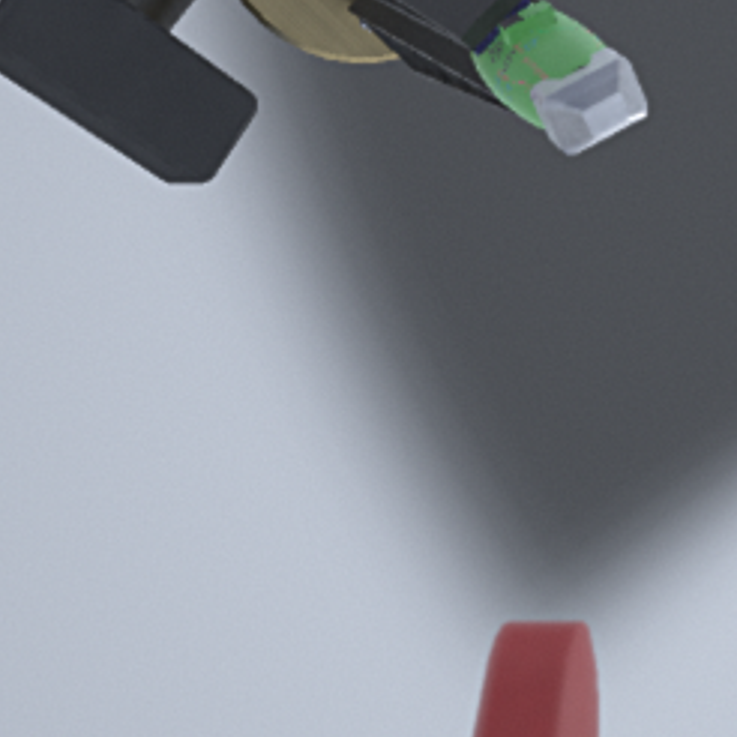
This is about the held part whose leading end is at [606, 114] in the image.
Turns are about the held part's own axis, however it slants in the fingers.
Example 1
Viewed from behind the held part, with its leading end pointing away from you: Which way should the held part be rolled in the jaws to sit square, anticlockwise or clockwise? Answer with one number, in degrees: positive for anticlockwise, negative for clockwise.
-18.5
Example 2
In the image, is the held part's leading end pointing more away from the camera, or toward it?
toward
